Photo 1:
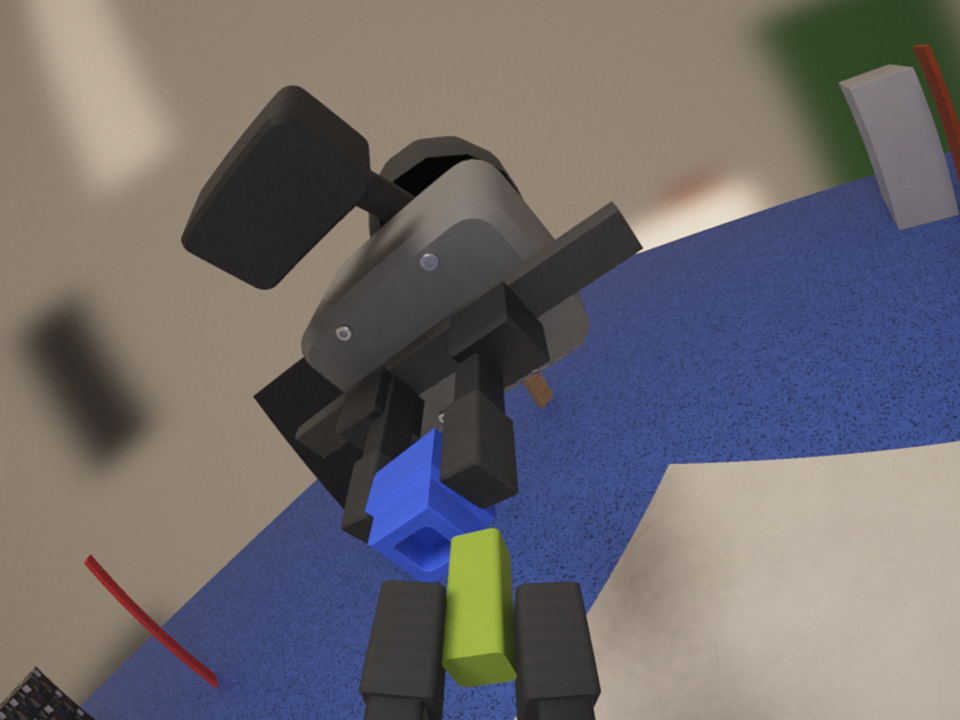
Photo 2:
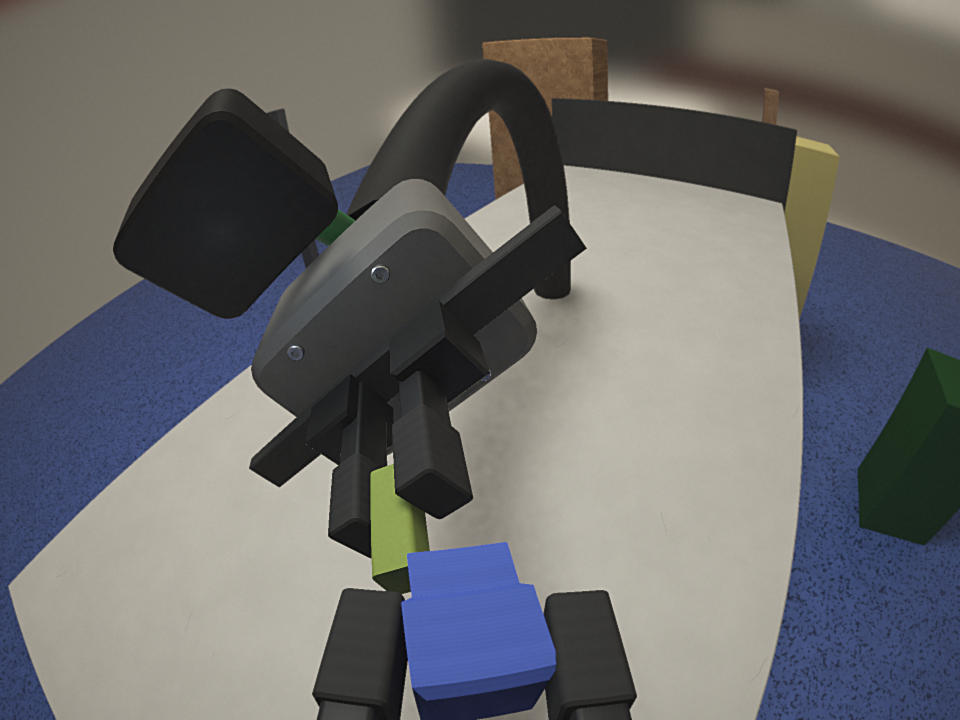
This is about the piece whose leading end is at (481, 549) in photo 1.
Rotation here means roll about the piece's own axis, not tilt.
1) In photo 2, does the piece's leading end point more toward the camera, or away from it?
toward
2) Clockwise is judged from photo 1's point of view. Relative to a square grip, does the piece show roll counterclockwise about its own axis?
yes
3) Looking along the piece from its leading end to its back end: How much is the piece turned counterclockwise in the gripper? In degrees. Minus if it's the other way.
-18
